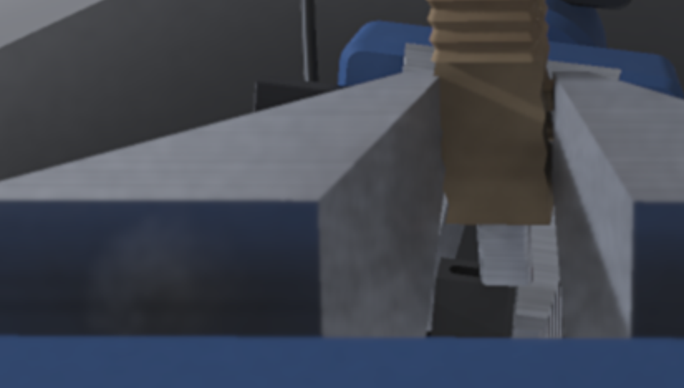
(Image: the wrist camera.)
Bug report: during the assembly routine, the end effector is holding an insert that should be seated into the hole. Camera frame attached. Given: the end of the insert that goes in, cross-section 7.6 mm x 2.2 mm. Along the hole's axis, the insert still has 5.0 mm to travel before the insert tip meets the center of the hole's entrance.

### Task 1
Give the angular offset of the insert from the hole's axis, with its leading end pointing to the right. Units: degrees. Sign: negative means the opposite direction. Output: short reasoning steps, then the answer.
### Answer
Leading end at (507, 281)
30 mm back along its center line: (494, 87)
If it were straight, that would be at (530, 88)
The difference has a component of 35.3 px to the left
At about 7.47 px/mm, that's 35.3 / 7.47 = 4.7 mm
Its back end leans asin(4.7 / 30) = 9° that way, so its leading end points to the right
=> 9
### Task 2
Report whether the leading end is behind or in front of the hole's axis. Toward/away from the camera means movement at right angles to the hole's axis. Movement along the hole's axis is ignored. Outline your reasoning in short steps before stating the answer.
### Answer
Leading end at (507, 281), hole at (474, 272)
Gap along the axis ≈ 5.0 mm
Pushed straight in, it lands at (503, 310)
Its miss has a component of 35.1 px toward the viewer
Scale that way ≈ 3.91 px/mm
Offset = 35.1 / 3.91 = 9.0 mm
=> In front
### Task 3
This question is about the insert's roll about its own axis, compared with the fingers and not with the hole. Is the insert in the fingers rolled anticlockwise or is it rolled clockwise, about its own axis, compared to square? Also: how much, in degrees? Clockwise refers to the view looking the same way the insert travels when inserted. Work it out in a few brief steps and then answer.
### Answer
Across its leading end, its midline runs from (481, 280) to (533, 282)
Square in the fingers, that would run from (481, 282) to (533, 280)
So it's rolled about 7° clockwise
=> Clockwise, 7 degrees
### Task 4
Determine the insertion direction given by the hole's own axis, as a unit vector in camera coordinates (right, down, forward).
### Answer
[-0.10, 0.95, 0.31]
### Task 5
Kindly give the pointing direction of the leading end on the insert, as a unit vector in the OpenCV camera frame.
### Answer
[0.06, 0.95, 0.31]
